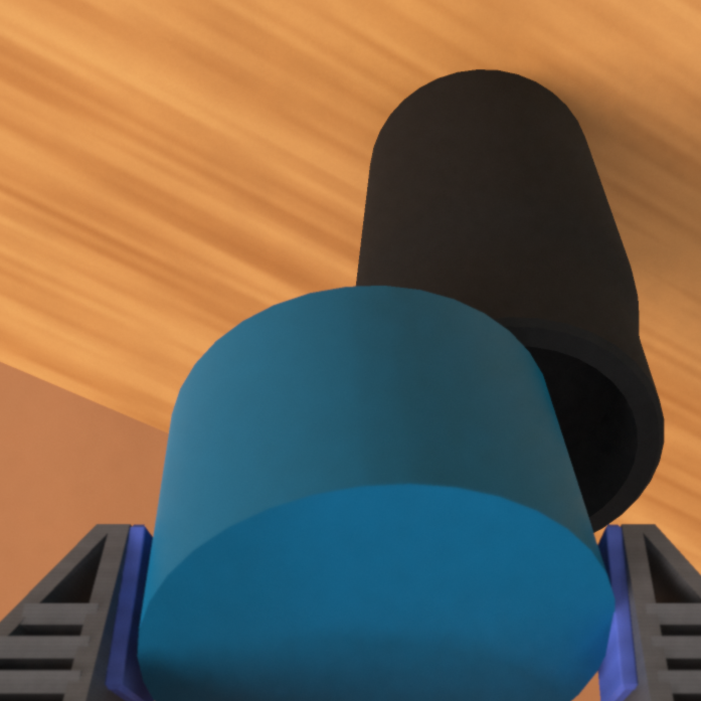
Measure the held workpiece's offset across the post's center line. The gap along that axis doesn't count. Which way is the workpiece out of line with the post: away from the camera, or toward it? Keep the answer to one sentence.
It is out of line toward the camera.
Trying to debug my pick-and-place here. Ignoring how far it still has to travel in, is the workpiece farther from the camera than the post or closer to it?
Closer
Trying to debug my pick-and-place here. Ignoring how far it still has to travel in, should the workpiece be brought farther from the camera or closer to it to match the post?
Farther
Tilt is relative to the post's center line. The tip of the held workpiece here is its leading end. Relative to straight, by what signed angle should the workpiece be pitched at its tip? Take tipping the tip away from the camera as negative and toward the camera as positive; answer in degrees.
-3°
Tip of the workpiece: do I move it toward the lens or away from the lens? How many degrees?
Away from the lens, 3°
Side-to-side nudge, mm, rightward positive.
19 mm
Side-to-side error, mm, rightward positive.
-19 mm
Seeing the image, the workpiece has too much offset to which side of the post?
The left
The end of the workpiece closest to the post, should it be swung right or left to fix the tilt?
It should be swung right.
